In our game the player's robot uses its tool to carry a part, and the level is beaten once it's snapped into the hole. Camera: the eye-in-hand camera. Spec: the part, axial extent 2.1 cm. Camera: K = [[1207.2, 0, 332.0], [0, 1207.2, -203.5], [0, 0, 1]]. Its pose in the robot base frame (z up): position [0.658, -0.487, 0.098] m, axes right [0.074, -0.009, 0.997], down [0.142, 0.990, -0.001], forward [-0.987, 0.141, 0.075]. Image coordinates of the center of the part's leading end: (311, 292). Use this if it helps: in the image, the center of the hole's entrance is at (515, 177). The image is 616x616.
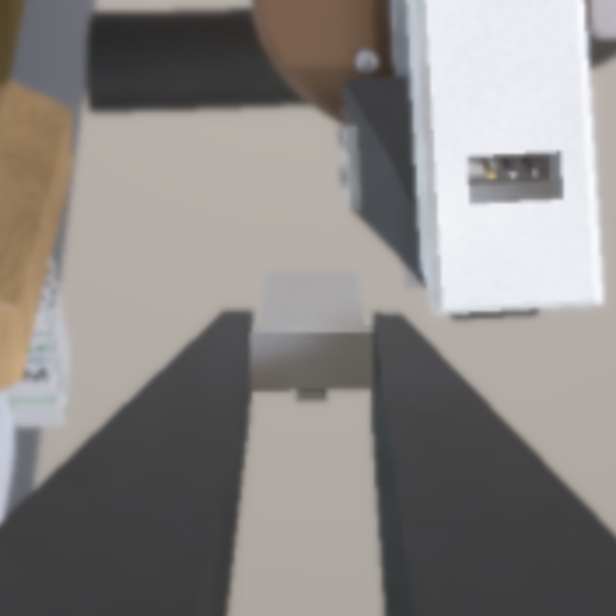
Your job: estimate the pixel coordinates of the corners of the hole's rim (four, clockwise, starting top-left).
(466, 156), (561, 151), (564, 199), (469, 204)
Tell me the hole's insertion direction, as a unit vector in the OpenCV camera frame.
[-0.01, 0.06, 1.00]
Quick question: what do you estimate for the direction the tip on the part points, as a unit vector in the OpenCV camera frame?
[-0.02, 0.09, 1.00]
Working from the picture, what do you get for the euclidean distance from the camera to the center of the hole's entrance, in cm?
14.9 cm
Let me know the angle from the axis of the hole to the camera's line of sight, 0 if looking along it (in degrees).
17
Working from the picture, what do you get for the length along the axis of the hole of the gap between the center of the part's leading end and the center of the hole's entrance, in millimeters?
0
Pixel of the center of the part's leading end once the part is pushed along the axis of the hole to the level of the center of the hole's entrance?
(311, 291)
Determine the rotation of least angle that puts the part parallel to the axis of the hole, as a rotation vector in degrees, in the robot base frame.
[0, 0, 2]
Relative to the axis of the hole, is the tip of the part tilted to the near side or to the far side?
Far side
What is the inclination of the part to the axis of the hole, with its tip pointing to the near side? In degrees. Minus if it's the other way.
-2
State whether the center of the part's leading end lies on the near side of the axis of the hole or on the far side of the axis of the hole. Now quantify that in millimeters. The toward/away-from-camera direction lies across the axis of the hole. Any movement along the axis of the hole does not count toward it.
7 mm to the far side
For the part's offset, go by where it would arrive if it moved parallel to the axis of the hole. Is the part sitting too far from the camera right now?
Yes
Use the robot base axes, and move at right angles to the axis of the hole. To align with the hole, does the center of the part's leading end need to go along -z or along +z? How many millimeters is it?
24 mm +z
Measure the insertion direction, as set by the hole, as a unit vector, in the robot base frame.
[-0.98, 0.20, 0.06]
